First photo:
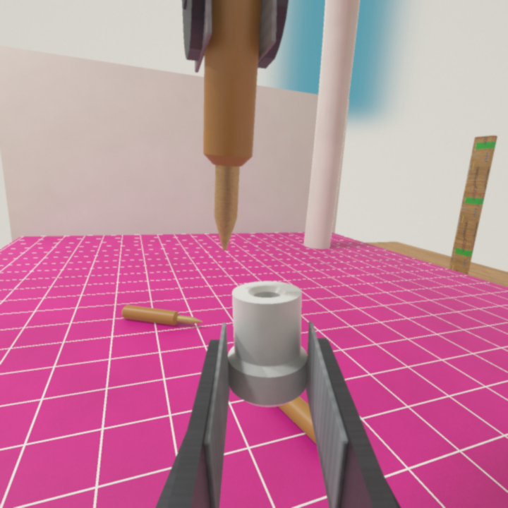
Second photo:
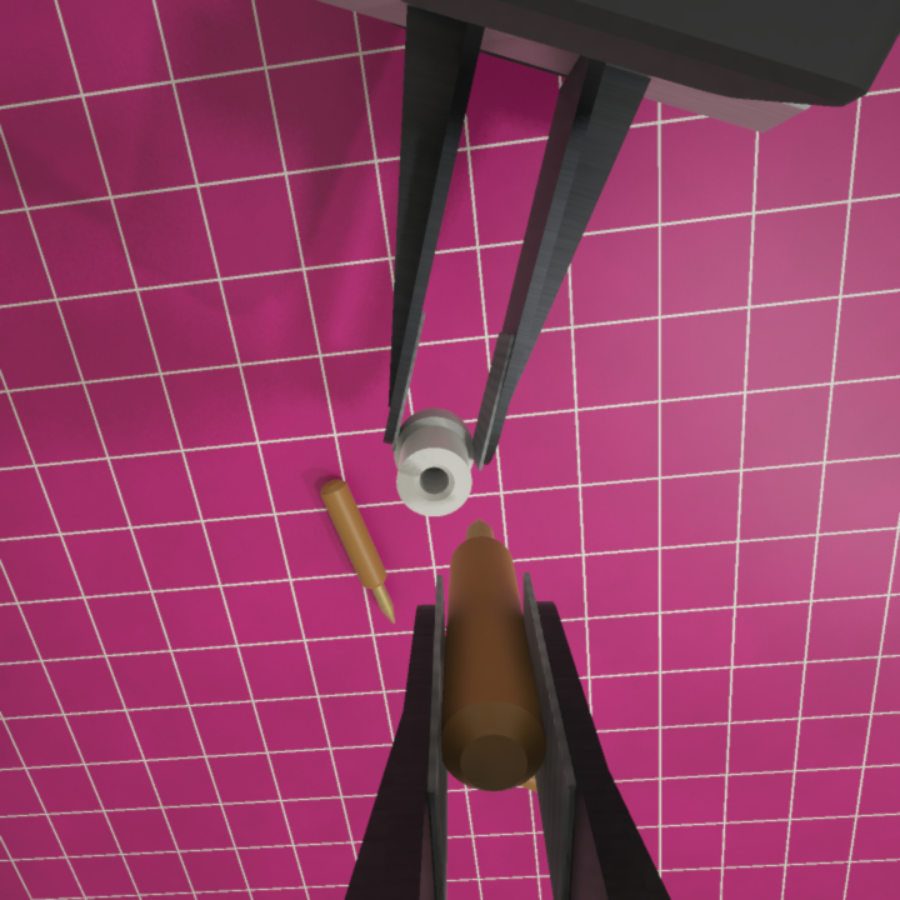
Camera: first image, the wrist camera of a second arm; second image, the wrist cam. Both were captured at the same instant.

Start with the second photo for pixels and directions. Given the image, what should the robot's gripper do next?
Swing the held pin's tail end 2° right and 8° away from the camera, pivoting on its tip. Move the held pin 8.4 mm left and 4.4 mm toward the camera. Then guide it straight in.
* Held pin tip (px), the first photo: (224, 249)
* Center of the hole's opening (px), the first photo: (266, 291)
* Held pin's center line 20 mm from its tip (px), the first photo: (227, 157)
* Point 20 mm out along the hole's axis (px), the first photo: (265, 202)
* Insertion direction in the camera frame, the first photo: [0.02, 0.98, 0.21]
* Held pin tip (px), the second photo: (478, 520)
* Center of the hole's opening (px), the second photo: (434, 482)
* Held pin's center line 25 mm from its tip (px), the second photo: (482, 578)
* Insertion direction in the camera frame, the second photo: [-0.02, -0.36, 0.93]
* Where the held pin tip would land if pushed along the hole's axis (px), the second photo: (475, 499)
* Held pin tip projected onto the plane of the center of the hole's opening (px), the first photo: (226, 289)
